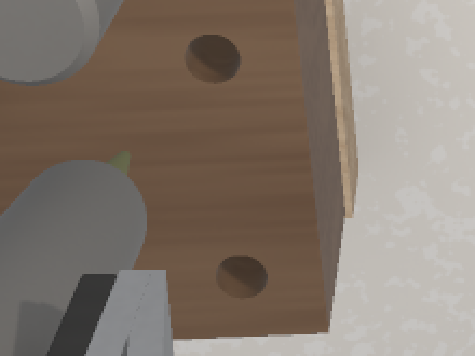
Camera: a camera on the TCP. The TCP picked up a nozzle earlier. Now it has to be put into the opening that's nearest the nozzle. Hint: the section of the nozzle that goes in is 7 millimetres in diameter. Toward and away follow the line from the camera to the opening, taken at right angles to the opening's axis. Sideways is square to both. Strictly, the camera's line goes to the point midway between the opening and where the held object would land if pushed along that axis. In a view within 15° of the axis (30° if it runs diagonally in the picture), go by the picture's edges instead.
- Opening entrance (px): [212, 59]
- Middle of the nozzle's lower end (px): [124, 156]
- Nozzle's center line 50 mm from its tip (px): [34, 295]
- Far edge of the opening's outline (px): [203, 81]
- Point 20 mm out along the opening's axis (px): [182, 137]
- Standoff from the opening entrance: 24 mm
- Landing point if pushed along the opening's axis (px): [169, 58]

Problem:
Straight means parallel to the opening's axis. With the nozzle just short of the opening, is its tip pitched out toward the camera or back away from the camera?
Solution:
Back away from the camera

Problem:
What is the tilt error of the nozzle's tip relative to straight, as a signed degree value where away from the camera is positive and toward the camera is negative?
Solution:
+22°

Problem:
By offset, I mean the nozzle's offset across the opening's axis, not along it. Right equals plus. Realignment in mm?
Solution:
6 mm

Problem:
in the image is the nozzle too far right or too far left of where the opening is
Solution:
too far left
